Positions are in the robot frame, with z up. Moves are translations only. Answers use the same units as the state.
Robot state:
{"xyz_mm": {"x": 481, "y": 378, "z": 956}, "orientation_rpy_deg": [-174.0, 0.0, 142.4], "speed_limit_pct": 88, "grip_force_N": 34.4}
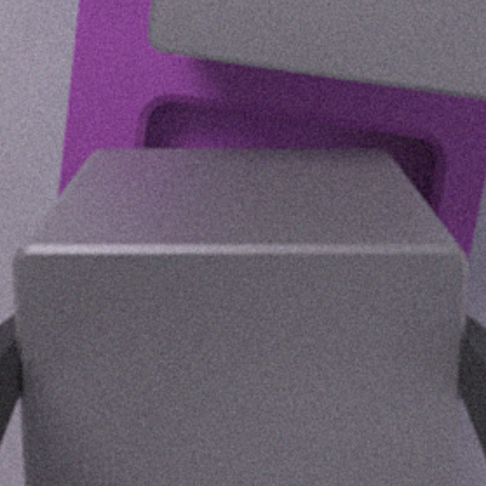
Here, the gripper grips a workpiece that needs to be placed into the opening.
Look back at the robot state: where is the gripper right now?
{"x": 481, "y": 378, "z": 956}
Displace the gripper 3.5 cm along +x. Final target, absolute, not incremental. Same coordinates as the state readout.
{"x": 516, "y": 378, "z": 956}
